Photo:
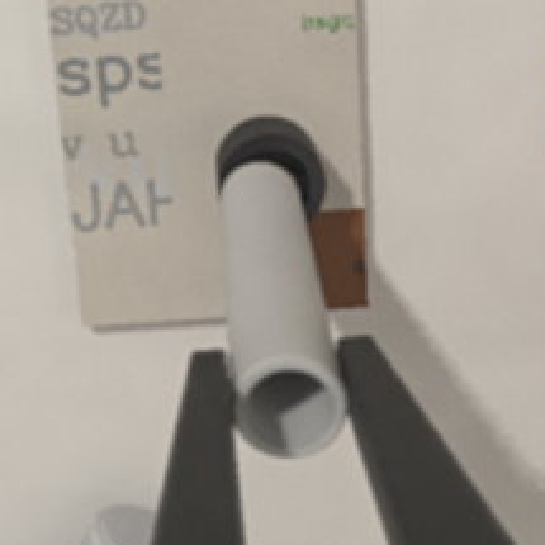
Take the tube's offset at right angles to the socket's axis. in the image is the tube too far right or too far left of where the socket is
too far left

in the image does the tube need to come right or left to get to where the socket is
right

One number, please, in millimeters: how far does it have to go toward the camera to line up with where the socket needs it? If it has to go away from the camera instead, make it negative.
-1.1 mm

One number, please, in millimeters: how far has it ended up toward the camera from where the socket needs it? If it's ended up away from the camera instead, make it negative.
+1.1 mm

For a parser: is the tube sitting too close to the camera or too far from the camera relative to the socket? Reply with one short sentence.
It is too close to the camera.
